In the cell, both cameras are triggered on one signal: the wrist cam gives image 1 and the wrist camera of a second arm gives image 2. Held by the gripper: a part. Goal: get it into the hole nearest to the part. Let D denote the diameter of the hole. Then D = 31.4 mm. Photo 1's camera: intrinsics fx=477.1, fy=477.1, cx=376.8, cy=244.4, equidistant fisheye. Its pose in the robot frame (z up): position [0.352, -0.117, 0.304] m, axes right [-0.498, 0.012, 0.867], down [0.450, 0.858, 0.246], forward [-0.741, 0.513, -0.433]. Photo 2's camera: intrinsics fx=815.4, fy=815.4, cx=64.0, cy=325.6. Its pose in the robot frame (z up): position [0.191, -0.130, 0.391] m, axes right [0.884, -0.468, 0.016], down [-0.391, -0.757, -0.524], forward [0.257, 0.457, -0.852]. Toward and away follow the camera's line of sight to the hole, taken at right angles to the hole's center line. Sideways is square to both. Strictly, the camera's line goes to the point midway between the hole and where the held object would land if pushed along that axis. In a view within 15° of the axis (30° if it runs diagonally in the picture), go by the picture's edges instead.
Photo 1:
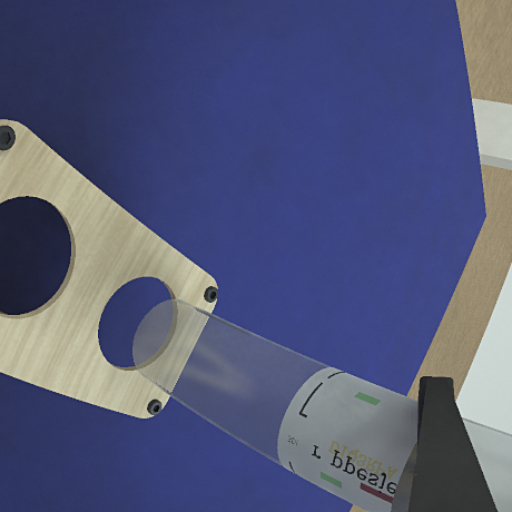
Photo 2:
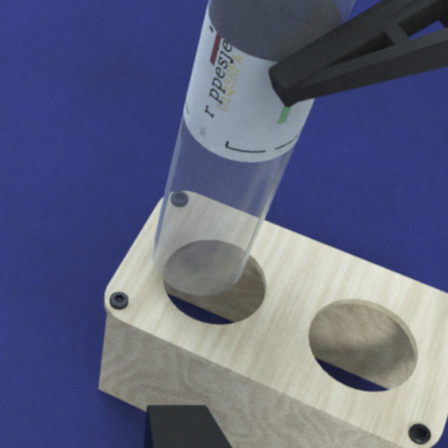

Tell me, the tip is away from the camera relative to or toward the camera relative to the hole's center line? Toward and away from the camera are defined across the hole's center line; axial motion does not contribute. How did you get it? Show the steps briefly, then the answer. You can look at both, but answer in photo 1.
Photo 1: tip at (167, 340), hole at (140, 324)
Photo 2: tip at (197, 258), hole at (214, 280)
Let g be the gap along the axis, d the offset away from photo 1's camera, and s the offset downward in photo 1
s ≈ -0.4 mm
In photo 1 it looks 9.8 mm out along the axis: 0.67 g + 0.75 d = 9.8
In photo 2 it looks -6.8 mm across the axis (right is positive): -0.97 d + 0.22 s = -6.8
Solving: g = 6.9 mm, d = 6.9 mm
=> away

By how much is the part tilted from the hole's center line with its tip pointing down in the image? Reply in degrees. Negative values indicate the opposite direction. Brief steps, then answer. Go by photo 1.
Tip at (167, 340)
50 mm back along its center line: (288, 407)
If it were straight, that would be at (290, 410)
The difference has a component of 1.7 px up in the image
At about 3.86 px/mm, that's 1.7 / 3.86 = 0.4 mm
Its tail end leans asin(0.4 / 50) = 0° that way
=> 0

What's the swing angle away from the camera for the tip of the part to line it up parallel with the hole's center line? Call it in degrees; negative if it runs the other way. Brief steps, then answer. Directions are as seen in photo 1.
Tip at (167, 340)
50 mm back along its center line: (288, 407)
If it were straight, that would be at (290, 410)
The difference has a component of 3.5 px toward the camera
At about 1.88 px/mm, that's 3.5 / 1.88 = 1.9 mm
Its tail end leans asin(1.9 / 50) = 2° that way, so its tip points away from the camera
=> -2
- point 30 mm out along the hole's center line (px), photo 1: (202, 363)
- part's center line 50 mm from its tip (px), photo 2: (234, 141)
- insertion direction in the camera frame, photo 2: [-0.02, 0.52, 0.85]
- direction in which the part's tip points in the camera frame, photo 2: [-0.04, 0.50, 0.87]
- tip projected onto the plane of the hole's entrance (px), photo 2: (193, 271)
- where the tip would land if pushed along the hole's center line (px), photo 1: (154, 332)

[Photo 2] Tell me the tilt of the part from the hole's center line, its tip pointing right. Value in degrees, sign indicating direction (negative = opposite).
-2
